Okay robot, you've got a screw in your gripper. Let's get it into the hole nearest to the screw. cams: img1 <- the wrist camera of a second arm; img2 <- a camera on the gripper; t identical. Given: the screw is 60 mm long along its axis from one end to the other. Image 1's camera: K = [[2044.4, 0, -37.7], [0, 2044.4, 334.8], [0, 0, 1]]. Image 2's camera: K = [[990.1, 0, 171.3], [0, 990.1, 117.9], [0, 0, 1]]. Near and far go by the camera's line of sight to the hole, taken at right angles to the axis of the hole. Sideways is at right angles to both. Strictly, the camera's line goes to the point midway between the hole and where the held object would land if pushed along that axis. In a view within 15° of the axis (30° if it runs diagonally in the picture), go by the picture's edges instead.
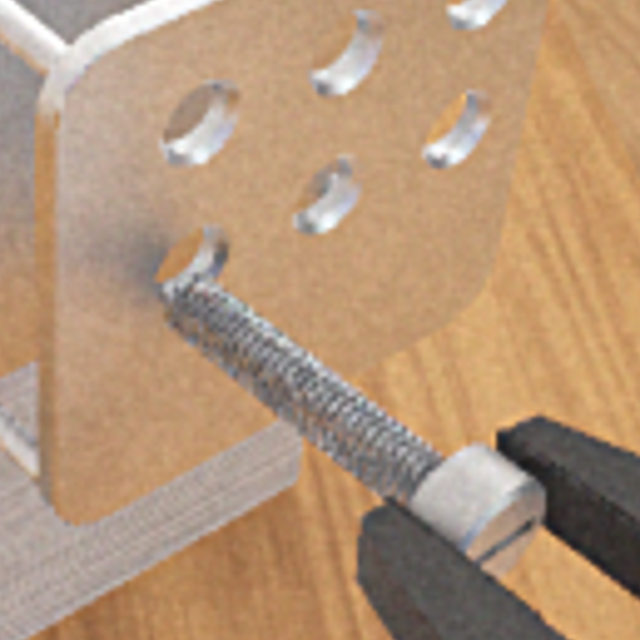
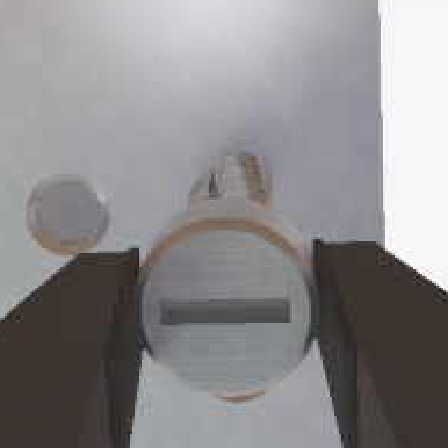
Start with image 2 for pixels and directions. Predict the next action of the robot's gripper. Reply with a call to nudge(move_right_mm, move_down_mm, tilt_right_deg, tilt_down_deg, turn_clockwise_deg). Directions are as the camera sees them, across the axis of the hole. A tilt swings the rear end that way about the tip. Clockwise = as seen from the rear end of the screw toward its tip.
nudge(-1.9, 4.6, 3, 0, 0)
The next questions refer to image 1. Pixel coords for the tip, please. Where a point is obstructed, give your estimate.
[186, 299]
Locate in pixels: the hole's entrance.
[192, 266]
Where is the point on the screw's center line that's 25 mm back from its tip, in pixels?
[307, 395]
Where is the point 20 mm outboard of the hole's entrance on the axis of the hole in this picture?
[283, 344]
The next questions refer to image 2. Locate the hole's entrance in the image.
[229, 207]
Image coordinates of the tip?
[241, 182]
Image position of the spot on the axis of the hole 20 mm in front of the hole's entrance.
[231, 241]
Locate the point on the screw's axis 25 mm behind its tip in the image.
[236, 222]
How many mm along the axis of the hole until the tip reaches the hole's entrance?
1.4 mm
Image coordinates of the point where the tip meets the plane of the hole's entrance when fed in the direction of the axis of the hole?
[241, 180]
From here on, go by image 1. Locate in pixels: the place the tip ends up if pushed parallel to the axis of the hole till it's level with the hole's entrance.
[180, 294]
